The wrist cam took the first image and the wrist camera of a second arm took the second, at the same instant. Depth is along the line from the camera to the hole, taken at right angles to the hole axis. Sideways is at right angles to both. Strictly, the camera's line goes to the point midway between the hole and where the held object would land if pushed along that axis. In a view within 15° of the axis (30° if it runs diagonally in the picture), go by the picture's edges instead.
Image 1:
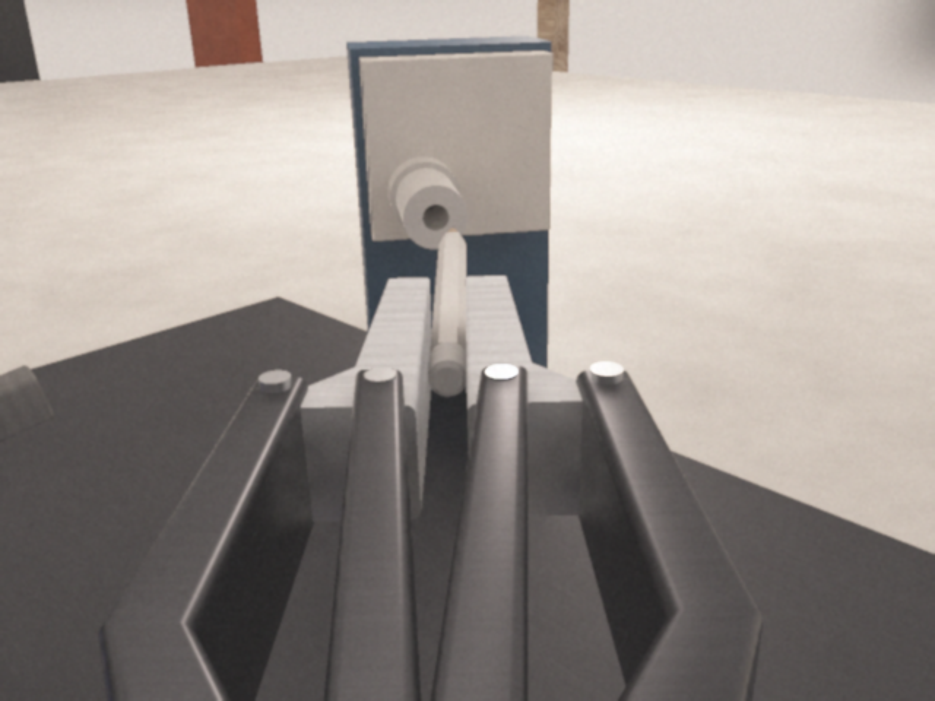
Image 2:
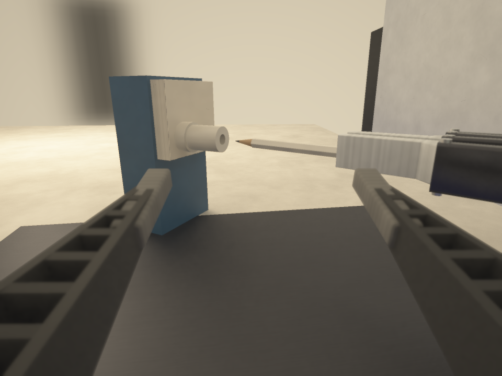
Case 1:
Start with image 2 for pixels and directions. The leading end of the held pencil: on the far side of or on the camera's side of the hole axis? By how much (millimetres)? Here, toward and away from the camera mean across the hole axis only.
far side, 4.0 mm
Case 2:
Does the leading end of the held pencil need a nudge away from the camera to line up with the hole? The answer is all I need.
no
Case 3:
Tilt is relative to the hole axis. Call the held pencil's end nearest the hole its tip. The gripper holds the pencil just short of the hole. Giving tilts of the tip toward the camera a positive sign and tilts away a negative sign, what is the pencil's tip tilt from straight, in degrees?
-8.5°
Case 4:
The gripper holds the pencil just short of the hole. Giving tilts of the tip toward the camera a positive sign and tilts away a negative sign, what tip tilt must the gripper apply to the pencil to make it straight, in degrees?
+8.5°
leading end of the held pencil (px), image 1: (452, 227)
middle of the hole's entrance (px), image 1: (435, 217)
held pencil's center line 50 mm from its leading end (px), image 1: (451, 281)
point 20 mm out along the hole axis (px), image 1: (444, 234)
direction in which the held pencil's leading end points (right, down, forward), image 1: [-0.01, -0.39, 0.92]
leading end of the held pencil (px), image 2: (235, 141)
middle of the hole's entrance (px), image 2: (222, 139)
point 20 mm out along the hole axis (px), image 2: (245, 141)
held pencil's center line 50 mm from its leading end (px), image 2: (294, 147)
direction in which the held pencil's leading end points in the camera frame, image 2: [-0.82, -0.17, 0.55]
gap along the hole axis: 9.2 mm
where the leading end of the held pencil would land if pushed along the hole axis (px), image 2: (225, 140)
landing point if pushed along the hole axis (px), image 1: (448, 220)
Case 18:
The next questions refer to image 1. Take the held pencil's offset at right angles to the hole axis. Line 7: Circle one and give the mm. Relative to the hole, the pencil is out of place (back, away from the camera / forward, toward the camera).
Back, away from the camera, 2.6 mm
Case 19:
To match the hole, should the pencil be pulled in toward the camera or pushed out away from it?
Pulled in
